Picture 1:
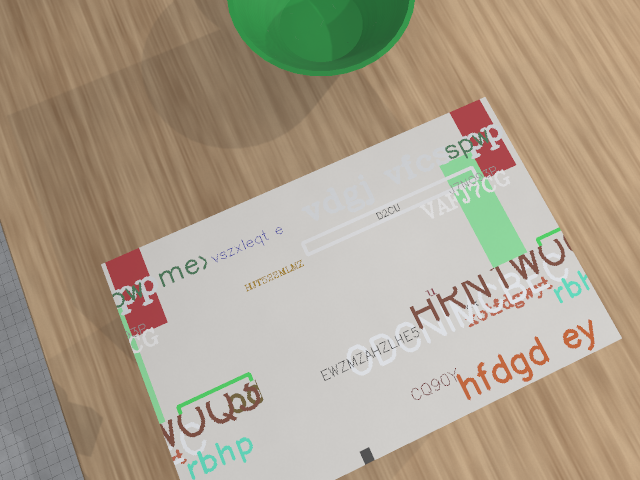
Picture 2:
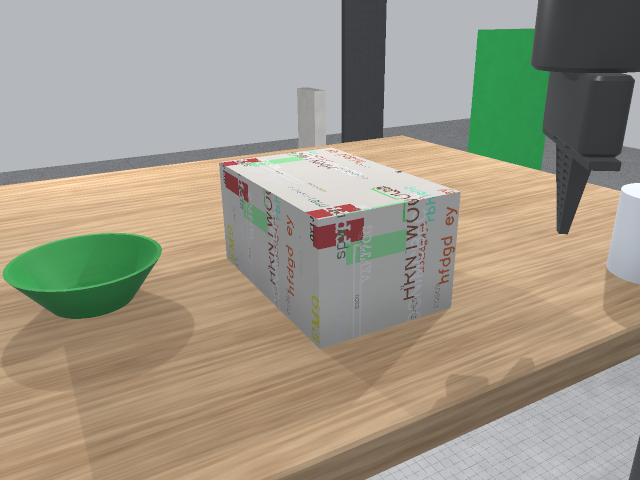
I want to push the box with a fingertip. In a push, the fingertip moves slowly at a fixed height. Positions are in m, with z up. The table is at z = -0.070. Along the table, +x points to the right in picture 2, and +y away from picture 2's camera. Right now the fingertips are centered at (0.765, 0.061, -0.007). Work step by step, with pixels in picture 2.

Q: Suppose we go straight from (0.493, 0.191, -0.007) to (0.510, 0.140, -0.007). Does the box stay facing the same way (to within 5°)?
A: Center of mass: (326, 229)
Path: (225, 188) to (234, 204)
Looking along the push, its line passes 0.069 m right of the center of mass.
Pushing on the right turns it counterclockwise.
Answer: No
